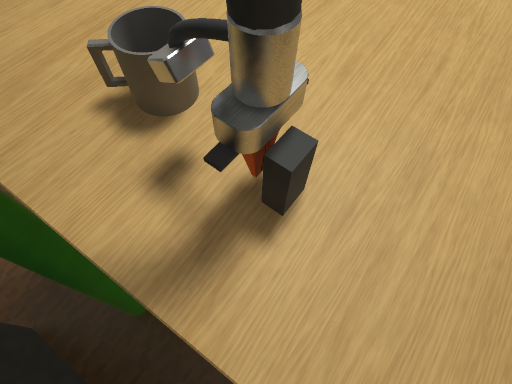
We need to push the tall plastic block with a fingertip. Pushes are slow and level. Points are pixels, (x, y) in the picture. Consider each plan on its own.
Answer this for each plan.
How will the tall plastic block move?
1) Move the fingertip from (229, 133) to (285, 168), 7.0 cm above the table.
It starts to tip over.
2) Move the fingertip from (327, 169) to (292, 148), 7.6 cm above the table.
It starts to tip over.
